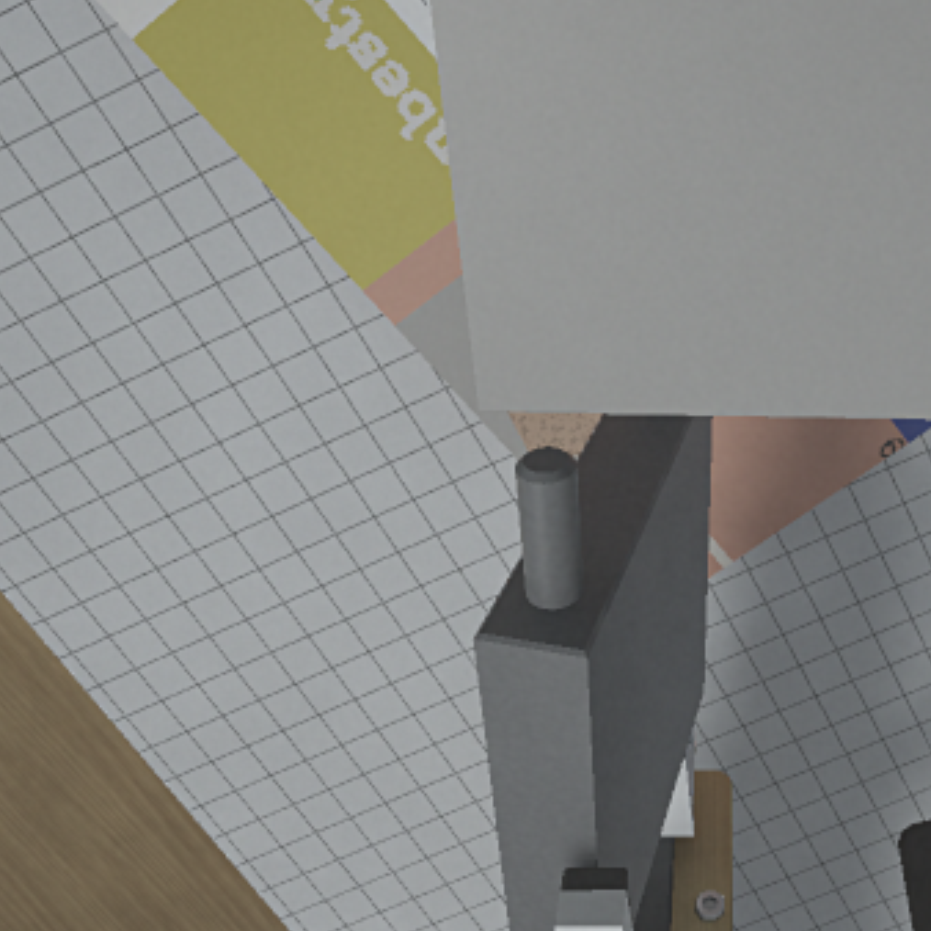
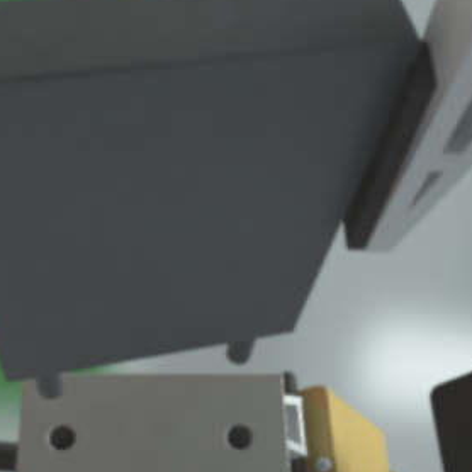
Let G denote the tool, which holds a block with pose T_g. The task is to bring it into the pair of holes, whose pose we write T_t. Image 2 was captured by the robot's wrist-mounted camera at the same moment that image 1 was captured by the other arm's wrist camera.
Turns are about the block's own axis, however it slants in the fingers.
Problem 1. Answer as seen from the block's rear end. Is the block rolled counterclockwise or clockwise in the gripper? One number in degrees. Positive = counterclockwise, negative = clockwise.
12
